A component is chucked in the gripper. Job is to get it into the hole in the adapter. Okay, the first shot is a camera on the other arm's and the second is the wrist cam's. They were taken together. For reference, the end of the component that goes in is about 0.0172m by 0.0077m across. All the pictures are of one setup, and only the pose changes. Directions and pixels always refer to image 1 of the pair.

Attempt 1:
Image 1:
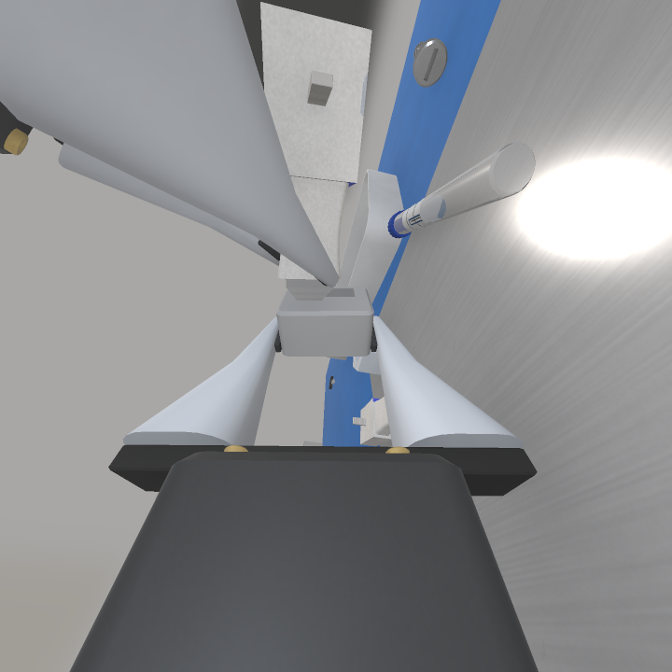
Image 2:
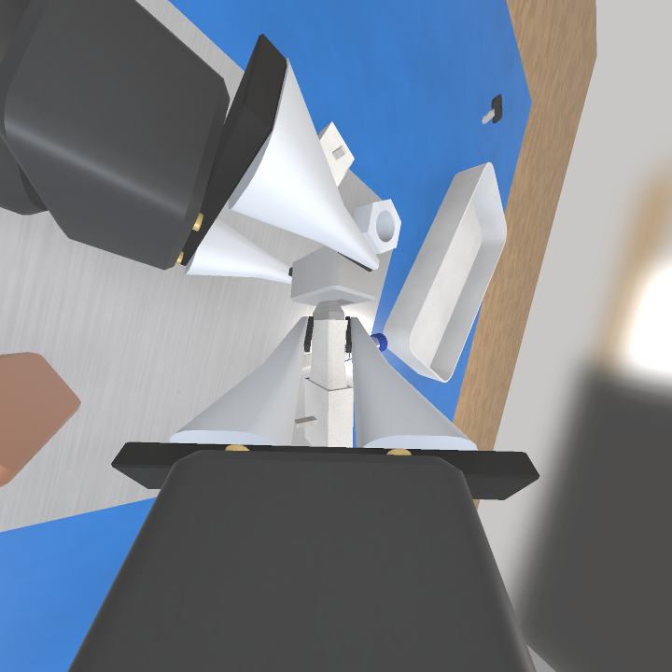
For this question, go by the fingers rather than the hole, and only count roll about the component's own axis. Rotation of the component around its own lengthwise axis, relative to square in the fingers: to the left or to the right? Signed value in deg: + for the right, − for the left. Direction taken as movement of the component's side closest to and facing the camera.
-30.2
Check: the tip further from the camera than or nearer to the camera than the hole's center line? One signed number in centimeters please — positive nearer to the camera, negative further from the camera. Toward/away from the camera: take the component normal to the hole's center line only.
+1.25
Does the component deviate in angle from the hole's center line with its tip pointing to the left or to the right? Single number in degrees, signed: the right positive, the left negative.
-4.9
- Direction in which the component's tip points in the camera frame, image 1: [-0.07, 0.89, 0.44]

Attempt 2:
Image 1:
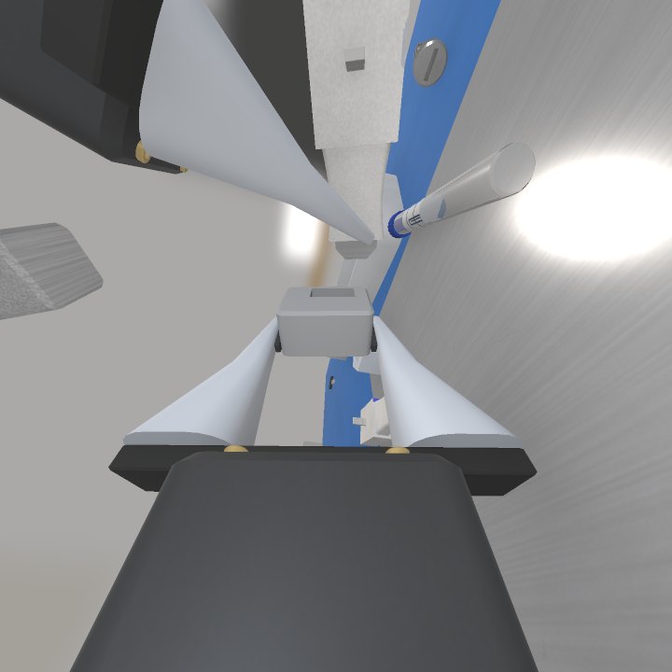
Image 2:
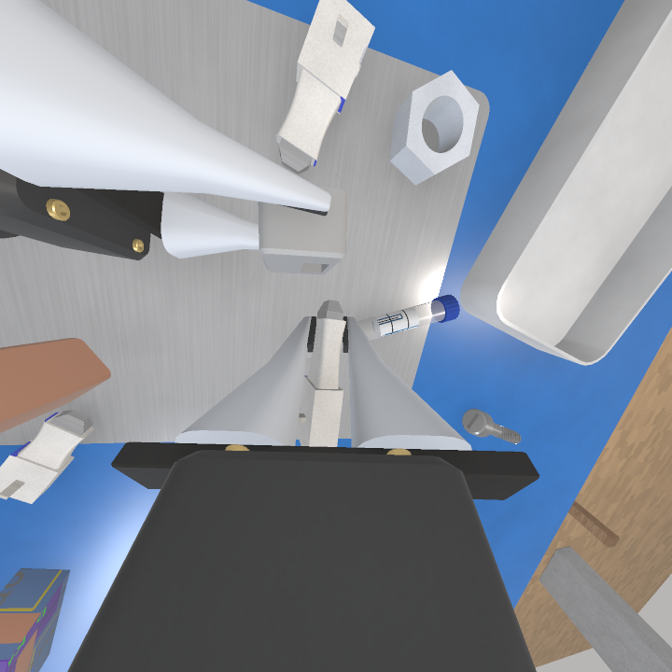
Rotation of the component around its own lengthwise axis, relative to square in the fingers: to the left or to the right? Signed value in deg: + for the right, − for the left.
-18.9
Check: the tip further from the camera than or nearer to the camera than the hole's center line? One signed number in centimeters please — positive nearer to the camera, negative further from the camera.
-1.02
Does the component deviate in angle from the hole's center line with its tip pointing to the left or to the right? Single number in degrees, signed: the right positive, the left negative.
+2.8
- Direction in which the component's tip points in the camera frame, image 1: [0.07, 0.77, 0.63]

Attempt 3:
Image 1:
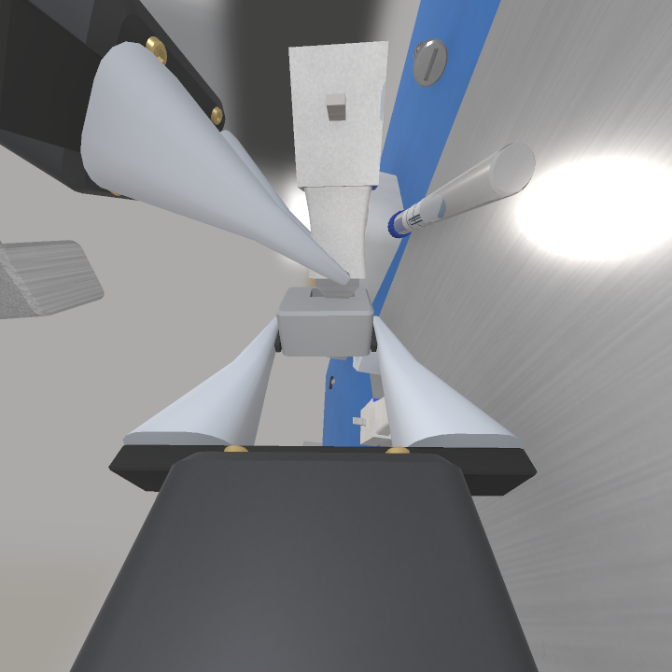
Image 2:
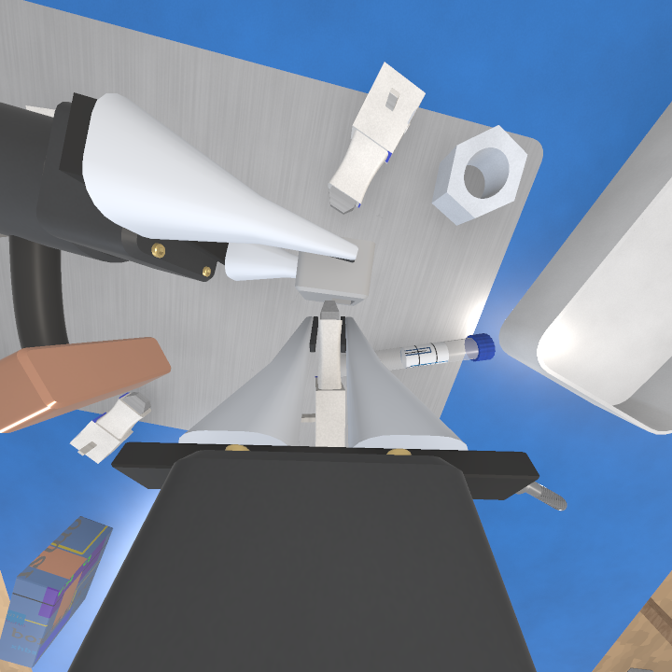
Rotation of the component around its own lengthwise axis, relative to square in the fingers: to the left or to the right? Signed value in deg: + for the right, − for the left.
-6.3
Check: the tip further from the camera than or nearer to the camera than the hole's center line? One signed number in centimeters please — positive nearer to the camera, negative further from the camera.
+0.60
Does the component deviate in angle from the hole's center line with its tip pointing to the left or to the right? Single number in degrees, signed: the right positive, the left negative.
-0.2
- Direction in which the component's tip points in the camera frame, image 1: [0.01, 0.90, 0.44]

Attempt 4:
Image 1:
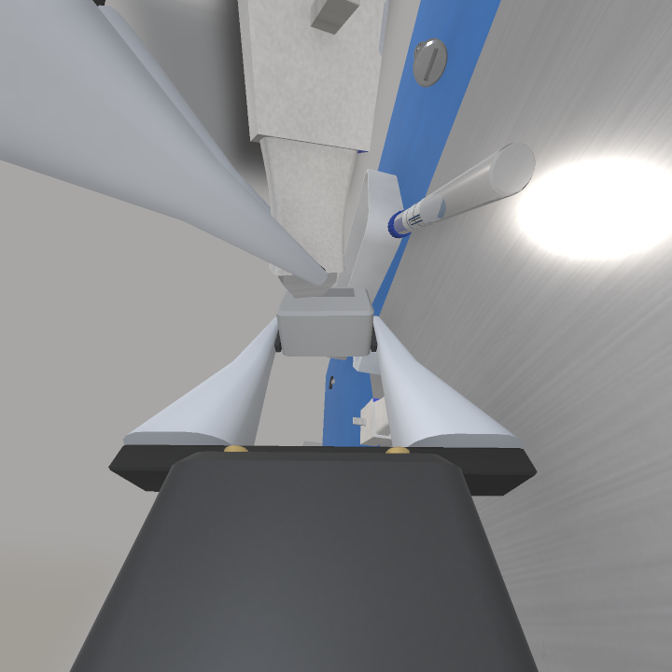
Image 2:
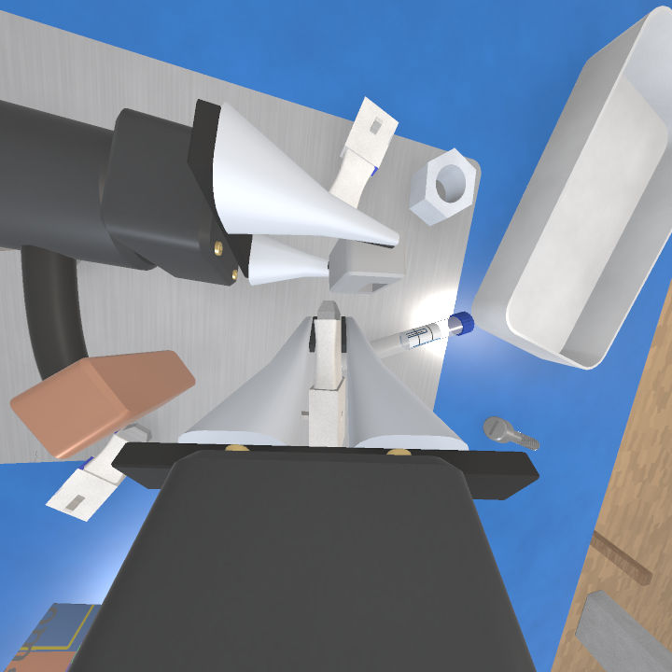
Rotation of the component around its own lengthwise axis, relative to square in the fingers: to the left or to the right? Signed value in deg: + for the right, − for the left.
+8.9
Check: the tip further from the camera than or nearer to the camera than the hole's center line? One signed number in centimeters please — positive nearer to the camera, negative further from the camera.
+2.38
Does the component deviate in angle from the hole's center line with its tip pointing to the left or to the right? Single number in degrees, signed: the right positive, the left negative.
-5.0
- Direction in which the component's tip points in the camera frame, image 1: [-0.07, 0.83, 0.55]

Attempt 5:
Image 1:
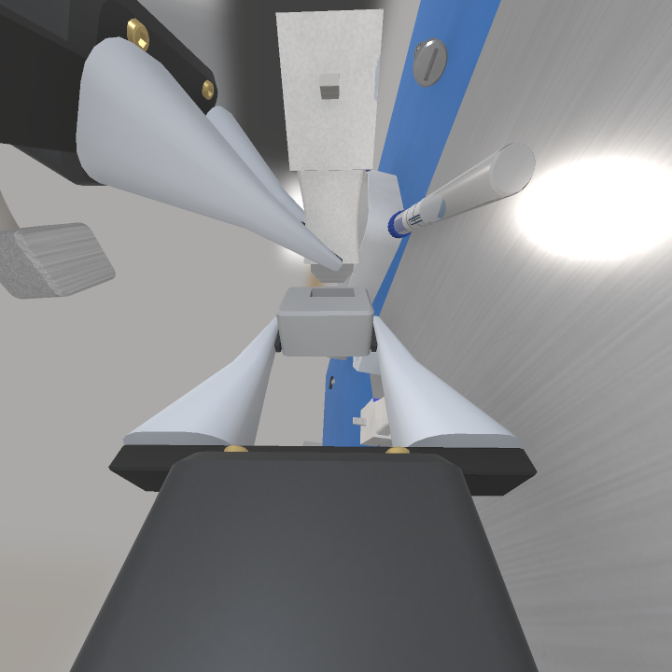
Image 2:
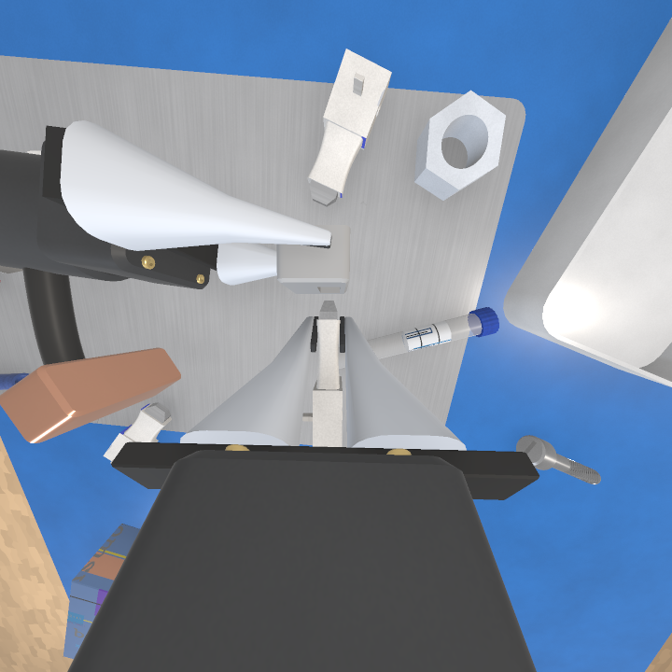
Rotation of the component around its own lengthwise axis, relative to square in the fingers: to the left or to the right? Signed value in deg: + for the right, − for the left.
0.0
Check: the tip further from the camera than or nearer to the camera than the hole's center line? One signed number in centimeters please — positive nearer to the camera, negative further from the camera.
0.00
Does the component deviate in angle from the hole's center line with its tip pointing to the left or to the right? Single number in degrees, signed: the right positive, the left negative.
0.0
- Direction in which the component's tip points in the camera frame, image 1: [0.01, 0.84, 0.55]
